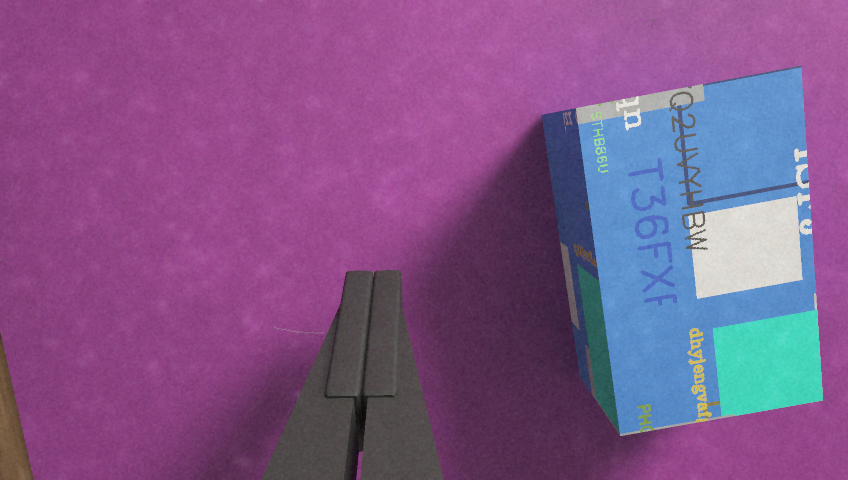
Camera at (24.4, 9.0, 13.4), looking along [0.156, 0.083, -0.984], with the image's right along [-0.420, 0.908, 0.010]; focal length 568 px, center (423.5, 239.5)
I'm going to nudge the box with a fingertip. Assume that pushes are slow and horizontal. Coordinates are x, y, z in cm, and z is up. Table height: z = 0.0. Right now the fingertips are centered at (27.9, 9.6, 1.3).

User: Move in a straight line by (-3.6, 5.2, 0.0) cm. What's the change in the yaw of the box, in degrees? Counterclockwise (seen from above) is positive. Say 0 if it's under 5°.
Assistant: 0
